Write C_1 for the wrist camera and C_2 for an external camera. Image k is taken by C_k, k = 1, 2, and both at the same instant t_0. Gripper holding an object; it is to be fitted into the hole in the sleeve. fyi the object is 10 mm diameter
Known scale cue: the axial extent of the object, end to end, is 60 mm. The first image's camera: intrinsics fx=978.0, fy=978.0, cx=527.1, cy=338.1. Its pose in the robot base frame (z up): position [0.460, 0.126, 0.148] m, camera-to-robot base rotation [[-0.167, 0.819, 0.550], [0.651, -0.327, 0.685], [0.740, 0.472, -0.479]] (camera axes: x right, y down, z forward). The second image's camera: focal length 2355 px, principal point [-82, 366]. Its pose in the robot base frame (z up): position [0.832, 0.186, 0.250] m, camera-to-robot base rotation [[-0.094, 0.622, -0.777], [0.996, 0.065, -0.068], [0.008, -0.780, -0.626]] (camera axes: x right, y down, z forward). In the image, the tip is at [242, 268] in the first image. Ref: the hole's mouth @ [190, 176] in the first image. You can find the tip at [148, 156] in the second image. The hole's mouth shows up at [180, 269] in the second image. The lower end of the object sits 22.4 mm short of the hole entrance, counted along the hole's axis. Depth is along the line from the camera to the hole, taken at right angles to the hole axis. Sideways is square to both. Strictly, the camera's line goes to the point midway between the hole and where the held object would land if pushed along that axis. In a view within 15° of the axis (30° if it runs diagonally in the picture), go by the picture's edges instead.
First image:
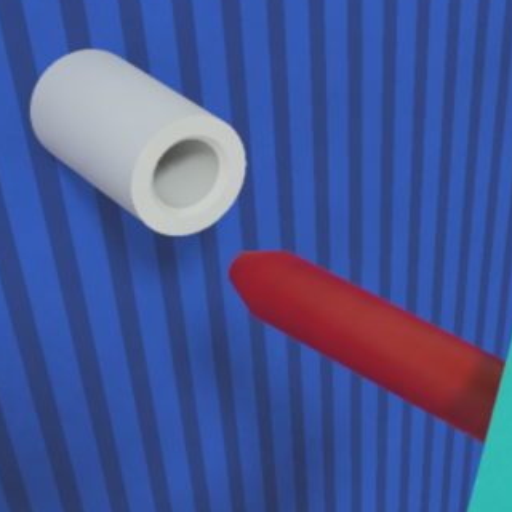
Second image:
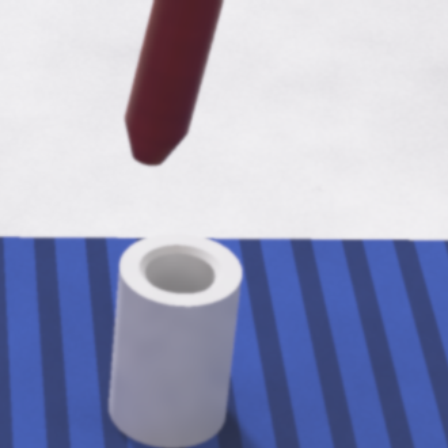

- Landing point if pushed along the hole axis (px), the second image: [138, 275]
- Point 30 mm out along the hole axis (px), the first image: [318, 263]
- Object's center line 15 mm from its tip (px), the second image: [169, 72]
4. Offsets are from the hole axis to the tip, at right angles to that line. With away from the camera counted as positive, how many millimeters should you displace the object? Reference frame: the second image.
2.7 mm
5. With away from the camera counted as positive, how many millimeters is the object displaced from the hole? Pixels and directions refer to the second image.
-2.7 mm
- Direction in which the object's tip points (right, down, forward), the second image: [-0.15, 0.77, 0.62]
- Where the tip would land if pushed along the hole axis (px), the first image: [151, 201]
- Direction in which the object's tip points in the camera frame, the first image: [-0.83, -0.41, 0.38]
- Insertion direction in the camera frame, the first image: [-0.74, -0.47, 0.48]
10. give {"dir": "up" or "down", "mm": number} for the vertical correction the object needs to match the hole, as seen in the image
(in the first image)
{"dir": "up", "mm": 6.4}
